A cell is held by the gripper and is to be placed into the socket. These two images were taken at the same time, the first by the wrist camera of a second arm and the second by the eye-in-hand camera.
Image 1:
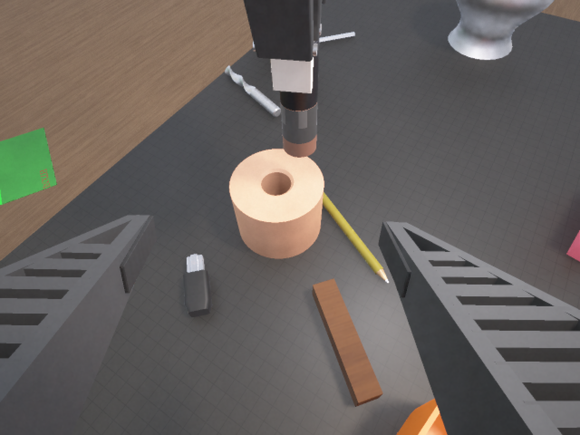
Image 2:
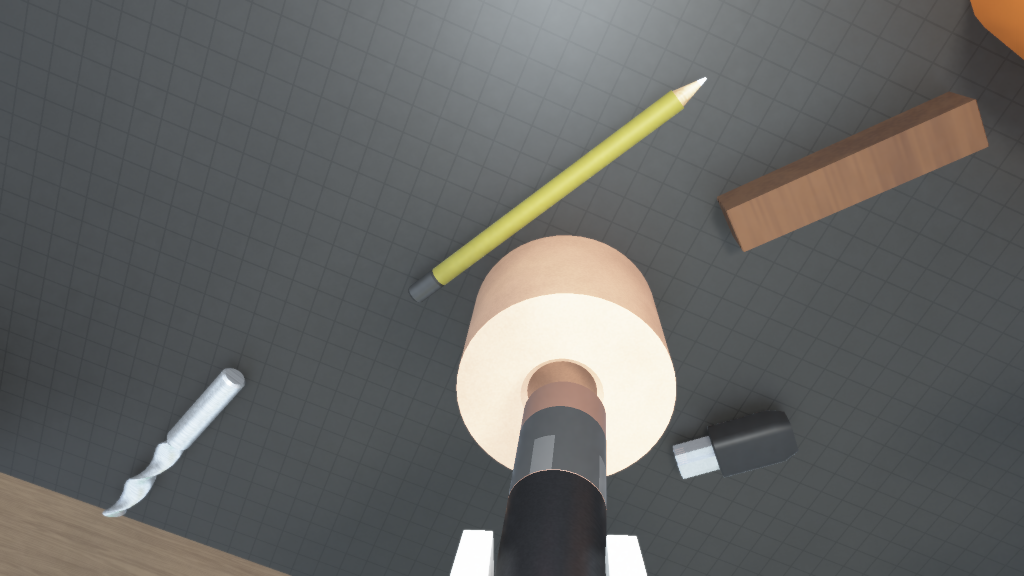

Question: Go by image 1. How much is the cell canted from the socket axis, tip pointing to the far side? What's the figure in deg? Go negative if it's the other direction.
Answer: -3

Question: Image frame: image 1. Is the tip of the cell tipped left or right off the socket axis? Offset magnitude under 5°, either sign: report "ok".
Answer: ok

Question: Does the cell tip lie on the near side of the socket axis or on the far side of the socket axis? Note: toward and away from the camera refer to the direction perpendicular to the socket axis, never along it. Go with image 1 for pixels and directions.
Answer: near side

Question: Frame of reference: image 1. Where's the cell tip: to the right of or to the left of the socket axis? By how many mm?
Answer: 17.0 mm right

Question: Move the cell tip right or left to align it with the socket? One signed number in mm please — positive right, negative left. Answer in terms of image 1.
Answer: -17.0
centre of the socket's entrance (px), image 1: (276, 181)
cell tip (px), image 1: (299, 146)
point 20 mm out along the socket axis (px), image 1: (274, 162)
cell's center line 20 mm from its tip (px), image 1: (299, 120)
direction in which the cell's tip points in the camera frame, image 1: [0.03, 0.61, 0.79]
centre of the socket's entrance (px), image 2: (562, 395)
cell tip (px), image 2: (564, 415)
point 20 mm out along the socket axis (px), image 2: (562, 432)
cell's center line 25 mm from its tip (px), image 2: (559, 480)
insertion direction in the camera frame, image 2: [0.06, -0.39, 0.92]
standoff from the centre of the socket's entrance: 38.0 mm
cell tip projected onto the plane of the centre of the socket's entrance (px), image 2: (563, 345)
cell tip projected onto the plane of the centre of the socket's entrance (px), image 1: (299, 184)
